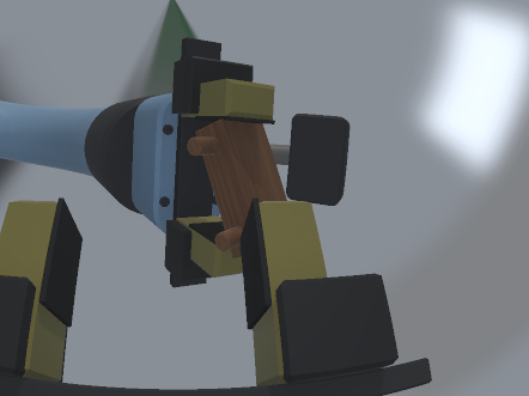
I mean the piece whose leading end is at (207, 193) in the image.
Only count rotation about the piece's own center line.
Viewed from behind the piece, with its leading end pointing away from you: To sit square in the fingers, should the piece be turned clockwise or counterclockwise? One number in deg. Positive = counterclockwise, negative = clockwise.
25
